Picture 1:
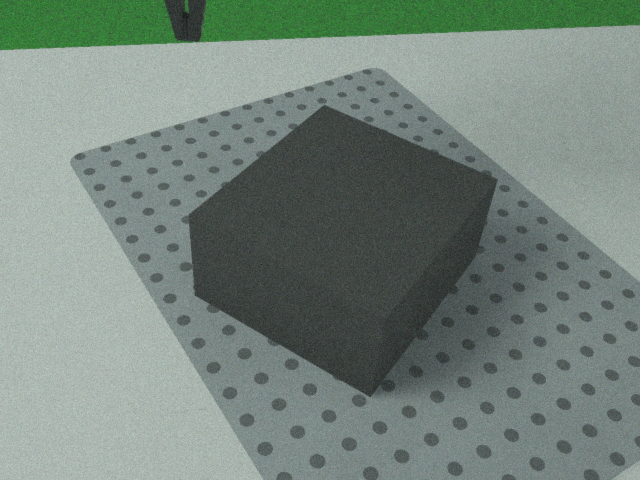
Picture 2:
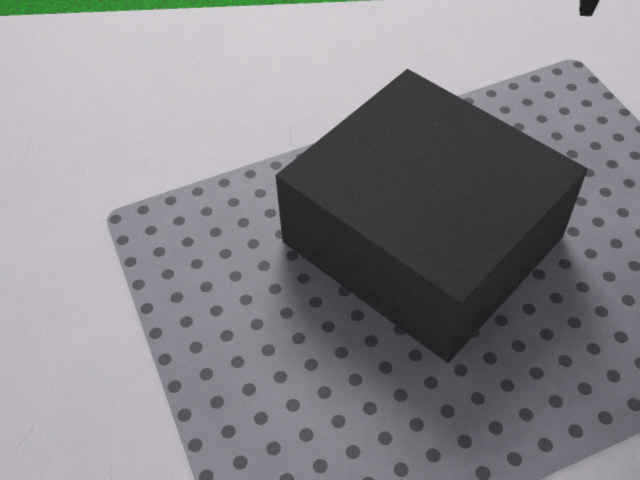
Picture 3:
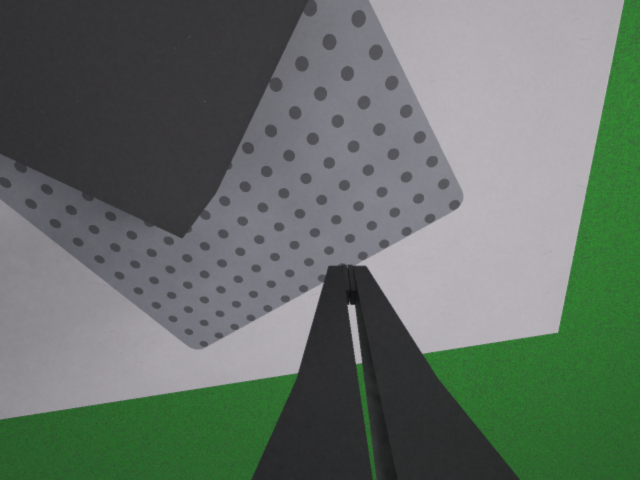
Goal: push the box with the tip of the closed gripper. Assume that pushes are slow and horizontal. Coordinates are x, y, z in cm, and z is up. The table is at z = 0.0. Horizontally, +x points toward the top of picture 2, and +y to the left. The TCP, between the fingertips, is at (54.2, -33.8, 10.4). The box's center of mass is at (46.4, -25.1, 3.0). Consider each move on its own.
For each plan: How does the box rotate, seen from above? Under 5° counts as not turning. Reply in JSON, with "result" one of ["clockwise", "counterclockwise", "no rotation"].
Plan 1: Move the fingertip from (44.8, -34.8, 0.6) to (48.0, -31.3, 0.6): {"result": "counterclockwise"}
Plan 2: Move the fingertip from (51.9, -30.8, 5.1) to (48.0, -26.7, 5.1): {"result": "no rotation"}
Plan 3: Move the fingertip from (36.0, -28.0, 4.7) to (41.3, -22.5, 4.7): {"result": "clockwise"}
